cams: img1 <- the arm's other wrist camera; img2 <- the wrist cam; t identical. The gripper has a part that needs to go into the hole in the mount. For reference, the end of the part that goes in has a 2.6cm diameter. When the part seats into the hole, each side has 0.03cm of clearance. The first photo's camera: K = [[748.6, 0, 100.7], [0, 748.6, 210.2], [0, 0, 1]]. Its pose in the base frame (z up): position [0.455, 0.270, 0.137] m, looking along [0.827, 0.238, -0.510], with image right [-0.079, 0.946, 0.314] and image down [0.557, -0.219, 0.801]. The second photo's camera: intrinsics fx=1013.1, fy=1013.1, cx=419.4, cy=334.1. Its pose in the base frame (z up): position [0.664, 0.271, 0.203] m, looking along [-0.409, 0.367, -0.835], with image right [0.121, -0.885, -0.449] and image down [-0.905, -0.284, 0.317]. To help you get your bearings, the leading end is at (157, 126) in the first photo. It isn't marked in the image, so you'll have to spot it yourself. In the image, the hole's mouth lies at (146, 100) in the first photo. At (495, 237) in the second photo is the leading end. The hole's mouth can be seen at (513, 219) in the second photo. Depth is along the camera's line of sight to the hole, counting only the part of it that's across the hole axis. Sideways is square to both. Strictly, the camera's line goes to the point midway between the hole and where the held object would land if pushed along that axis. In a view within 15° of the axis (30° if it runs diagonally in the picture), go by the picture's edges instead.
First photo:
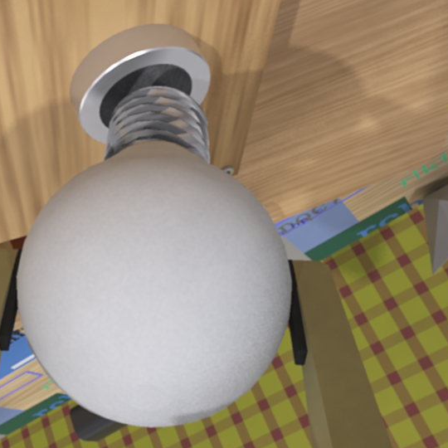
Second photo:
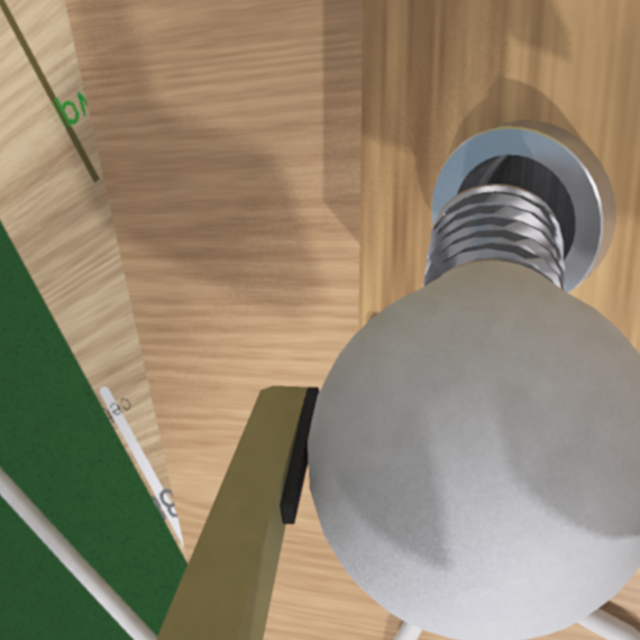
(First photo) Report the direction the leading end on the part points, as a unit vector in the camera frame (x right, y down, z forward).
[0.08, -0.64, 0.77]
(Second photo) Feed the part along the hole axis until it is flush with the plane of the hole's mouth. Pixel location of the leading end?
(515, 225)
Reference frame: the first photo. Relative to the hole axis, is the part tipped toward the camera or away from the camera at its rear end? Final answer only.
toward
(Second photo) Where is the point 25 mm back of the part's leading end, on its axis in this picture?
(493, 317)
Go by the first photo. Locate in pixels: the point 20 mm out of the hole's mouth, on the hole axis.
(173, 157)
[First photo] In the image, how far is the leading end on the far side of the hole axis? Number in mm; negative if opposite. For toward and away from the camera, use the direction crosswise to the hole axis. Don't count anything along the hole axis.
-1.2
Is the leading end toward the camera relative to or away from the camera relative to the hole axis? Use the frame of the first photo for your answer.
toward
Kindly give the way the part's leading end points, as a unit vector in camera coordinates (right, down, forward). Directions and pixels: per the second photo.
[0.08, -0.64, 0.77]
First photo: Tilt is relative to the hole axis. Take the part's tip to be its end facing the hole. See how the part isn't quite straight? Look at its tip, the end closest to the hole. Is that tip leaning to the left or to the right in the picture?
Right
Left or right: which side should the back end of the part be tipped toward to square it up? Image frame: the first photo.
Right
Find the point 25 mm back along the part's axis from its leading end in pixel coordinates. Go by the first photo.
(155, 185)
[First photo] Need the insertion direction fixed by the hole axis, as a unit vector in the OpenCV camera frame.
[-0.31, -0.80, 0.51]
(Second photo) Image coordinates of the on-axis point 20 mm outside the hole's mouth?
(473, 243)
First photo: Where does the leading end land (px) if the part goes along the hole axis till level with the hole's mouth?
(144, 98)
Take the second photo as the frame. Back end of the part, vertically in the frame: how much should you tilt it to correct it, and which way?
28°, up
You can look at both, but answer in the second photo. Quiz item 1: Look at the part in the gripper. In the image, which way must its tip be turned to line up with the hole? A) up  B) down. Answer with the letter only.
B
